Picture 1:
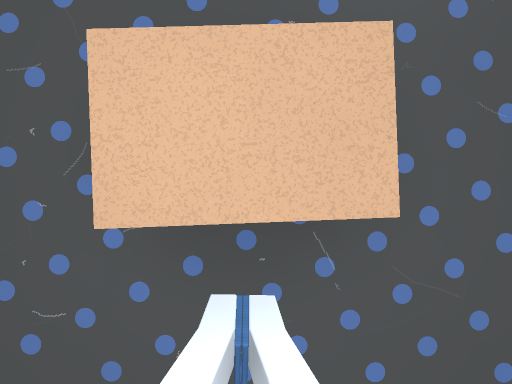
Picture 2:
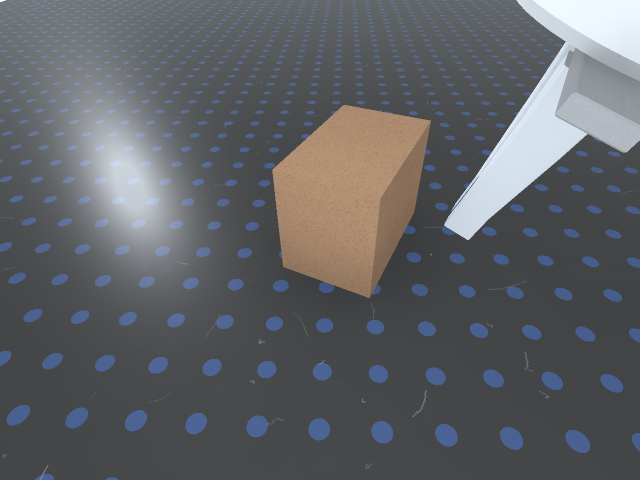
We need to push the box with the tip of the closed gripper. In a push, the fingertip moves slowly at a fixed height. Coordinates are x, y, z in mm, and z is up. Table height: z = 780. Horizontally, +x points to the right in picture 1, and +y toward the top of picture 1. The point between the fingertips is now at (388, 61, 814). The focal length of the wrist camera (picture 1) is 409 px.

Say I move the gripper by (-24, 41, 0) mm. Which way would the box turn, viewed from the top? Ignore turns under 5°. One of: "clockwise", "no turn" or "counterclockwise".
clockwise

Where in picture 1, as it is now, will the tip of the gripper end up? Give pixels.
(166, 183)

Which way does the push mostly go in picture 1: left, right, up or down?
up

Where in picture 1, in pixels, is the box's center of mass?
(244, 139)

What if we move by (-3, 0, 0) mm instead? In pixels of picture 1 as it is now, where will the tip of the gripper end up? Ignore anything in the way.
(234, 312)

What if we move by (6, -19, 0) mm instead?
(261, 372)

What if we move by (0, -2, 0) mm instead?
(242, 317)
